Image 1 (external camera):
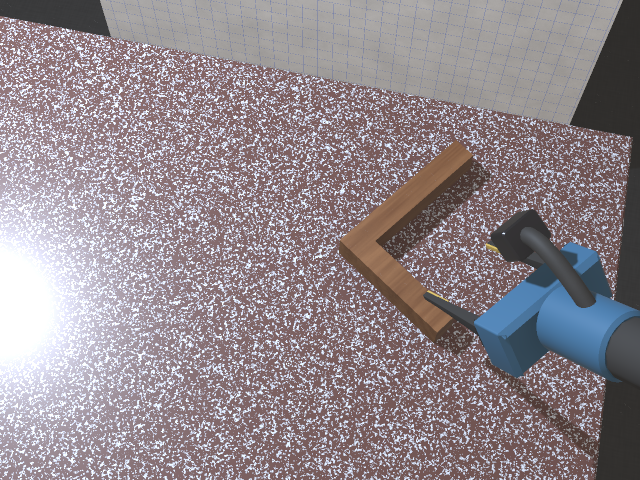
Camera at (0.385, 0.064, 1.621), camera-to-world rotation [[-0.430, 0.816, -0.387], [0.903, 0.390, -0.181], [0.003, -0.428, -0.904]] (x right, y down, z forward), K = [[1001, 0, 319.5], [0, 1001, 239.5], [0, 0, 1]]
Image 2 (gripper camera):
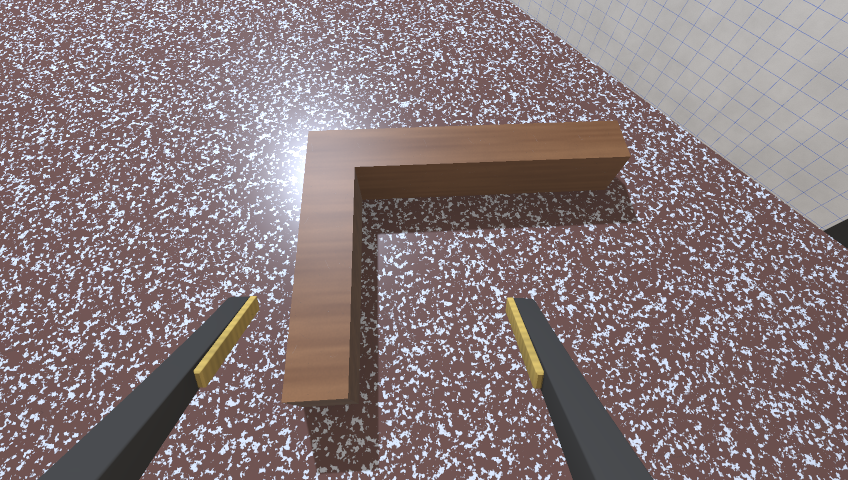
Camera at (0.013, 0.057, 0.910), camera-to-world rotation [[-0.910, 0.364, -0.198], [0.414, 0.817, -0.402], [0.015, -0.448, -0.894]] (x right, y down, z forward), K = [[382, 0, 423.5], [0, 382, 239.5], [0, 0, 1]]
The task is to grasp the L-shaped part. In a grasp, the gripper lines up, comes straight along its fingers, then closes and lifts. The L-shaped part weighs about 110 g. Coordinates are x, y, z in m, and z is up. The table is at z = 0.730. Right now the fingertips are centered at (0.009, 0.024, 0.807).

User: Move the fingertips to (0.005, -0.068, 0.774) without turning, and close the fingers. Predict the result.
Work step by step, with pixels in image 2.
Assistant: Open fingertips: (246, 141) and (398, 143)
Their height above the table: 0.044 m
Way in: clear.
Between the pads: nothing. They close 0.017 m to the side of it.
Answer: The fingers miss it, and close on air.

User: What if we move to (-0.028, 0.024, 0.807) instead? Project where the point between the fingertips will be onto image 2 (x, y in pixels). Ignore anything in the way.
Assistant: (498, 253)

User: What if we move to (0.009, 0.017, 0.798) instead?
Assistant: (376, 289)

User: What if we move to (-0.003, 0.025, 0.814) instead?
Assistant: (422, 279)

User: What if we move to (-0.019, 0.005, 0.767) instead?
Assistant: (436, 262)

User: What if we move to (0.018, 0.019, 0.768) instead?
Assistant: (364, 331)

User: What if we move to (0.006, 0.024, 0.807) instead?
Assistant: (391, 299)

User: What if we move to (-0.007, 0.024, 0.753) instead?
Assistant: (429, 326)
